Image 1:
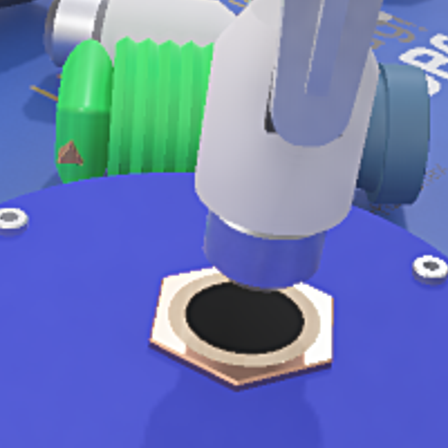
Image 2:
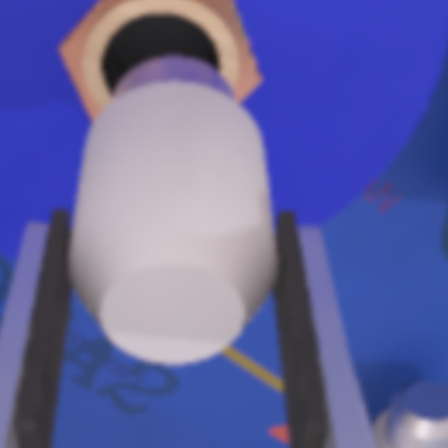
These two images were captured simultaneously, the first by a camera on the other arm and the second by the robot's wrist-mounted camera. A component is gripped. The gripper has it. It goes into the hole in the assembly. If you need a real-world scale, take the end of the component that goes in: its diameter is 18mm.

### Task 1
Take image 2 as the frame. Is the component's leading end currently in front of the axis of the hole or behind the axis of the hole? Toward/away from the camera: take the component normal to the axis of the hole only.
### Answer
Behind

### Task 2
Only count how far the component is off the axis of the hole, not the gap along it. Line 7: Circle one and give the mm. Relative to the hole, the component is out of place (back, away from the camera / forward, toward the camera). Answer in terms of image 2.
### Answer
Back, away from the camera, 1.7 mm

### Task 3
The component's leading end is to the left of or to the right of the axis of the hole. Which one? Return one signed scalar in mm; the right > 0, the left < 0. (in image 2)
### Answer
2.1

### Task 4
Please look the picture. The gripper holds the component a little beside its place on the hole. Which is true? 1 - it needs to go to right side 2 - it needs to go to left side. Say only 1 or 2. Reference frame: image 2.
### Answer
2

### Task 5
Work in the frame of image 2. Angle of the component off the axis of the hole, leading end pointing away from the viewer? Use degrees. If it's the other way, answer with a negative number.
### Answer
-3

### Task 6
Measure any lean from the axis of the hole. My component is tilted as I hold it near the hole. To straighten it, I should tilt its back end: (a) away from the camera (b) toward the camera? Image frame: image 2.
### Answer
b

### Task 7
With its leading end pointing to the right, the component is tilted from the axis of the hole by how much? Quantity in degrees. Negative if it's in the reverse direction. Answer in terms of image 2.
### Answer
1
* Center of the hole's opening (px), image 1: (244, 316)
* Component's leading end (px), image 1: (259, 266)
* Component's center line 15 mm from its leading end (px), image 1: (274, 184)
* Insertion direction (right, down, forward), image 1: [-0.12, 0.87, 0.47]
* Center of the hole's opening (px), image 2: (160, 67)
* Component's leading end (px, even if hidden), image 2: (174, 102)
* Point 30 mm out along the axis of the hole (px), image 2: (159, 177)
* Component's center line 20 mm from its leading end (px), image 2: (173, 185)
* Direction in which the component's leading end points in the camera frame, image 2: [0.01, -0.50, 0.87]
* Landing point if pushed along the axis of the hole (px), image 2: (174, 76)
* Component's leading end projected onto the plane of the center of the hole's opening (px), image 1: (254, 308)

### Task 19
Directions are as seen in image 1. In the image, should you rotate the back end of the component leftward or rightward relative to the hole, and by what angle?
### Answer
Leftward, 3°

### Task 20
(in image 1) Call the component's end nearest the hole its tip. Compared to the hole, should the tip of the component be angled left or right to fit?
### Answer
Right.

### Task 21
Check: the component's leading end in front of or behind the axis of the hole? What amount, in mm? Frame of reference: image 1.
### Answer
2.3 mm behind

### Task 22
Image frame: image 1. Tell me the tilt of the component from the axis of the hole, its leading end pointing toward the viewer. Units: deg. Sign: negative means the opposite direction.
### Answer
0
